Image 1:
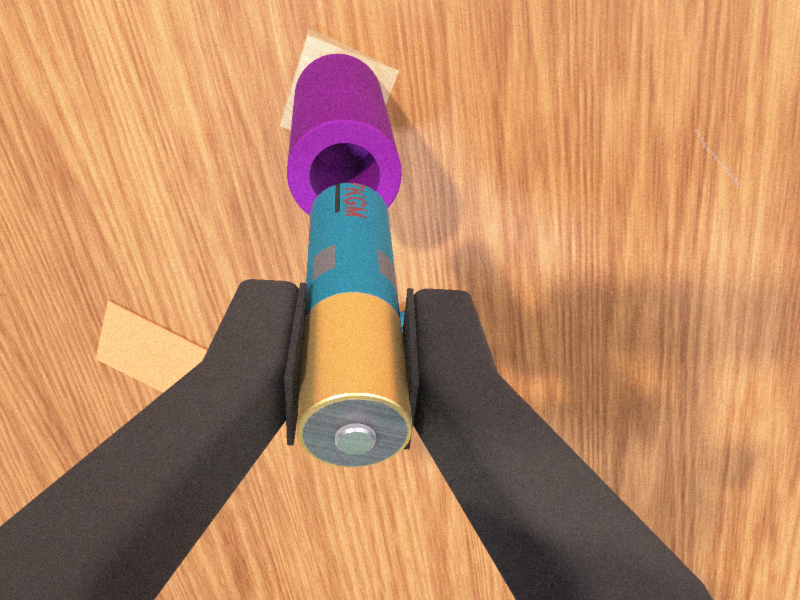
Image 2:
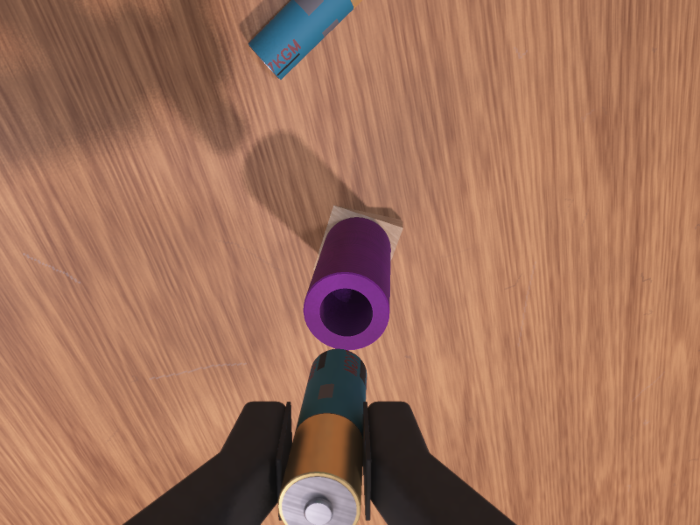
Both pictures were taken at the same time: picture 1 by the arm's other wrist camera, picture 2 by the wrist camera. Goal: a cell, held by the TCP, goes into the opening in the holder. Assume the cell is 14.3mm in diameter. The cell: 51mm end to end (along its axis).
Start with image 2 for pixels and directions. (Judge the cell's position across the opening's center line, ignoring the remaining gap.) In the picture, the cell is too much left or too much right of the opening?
Too much right

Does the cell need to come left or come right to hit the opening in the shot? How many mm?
Left, 0.8 mm

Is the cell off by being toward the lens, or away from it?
Away from the lens, 4.0 mm.

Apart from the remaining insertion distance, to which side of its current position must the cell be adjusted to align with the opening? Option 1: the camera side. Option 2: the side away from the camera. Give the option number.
1

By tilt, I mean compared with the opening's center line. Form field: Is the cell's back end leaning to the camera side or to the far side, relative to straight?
The back end leans 5° to the camera side.

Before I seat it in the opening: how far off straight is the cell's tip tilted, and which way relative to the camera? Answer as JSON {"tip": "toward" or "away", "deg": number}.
{"tip": "away", "deg": 5}
